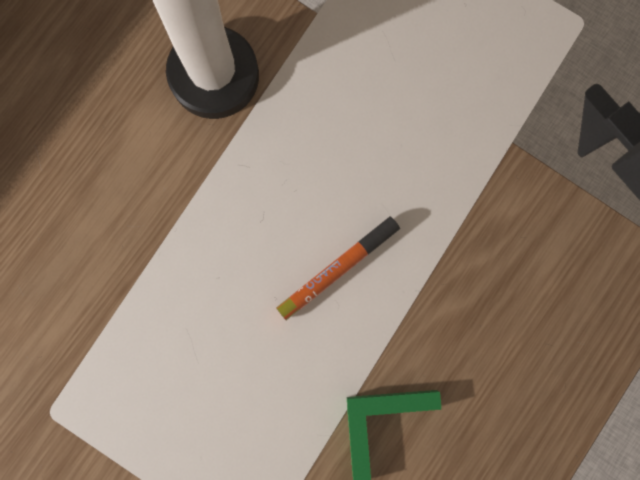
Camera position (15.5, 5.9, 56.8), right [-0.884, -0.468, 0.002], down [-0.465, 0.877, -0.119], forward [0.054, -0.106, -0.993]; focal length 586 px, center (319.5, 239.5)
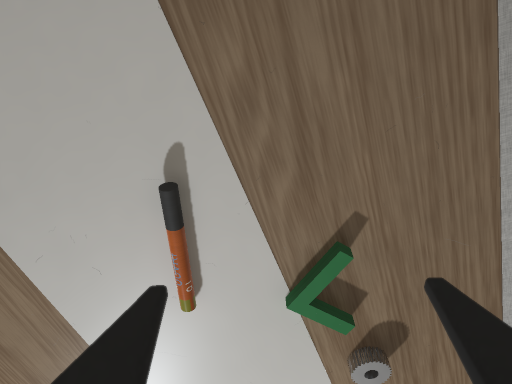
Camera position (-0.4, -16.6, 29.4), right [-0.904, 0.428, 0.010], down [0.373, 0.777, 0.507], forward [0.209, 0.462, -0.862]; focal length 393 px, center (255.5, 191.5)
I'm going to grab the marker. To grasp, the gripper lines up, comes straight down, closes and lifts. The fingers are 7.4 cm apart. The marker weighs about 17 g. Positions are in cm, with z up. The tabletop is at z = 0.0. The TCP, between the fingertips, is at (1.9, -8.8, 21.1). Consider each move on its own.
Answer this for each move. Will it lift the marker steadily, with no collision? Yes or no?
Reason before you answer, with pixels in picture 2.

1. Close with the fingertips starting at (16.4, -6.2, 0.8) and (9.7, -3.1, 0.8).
Open fingertips: (125, 189) and (212, 188)
Their height above the table: 0.8 cm
Way in: clear.
The fingers overlap it by 0.8 cm from their tips.
Width at the pads: 1.5 cm
Once gripped, the pads press on it head-on.
Weight: about 17 g
Center of mass: (179, 251), 6.8 cm horizontally from the middle of where it's gripped
The pads can hold that.
Answer: Yes

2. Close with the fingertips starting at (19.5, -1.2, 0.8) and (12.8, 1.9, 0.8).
Open fingertips: (128, 245) and (209, 244)
Their height above the table: 0.8 cm
Way in: clear.
The fingers overlap it by 0.8 cm from their tips.
Width at the pads: 1.5 cm
Once gripped, the pads press on it about 5° from head-on.
Weight: about 17 g
Center of mass: (179, 251), 0.9 cm horizontally from the middle of where it's gripped
The pads can hold that.
Answer: Yes

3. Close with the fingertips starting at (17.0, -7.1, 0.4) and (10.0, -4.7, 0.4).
Open fingertips: (114, 181) and (200, 173)
Their height above the table: 0.4 cm
Way in: clear.
Between the pads: nothing. They close 0.4 cm to the side of it.
Answer: No
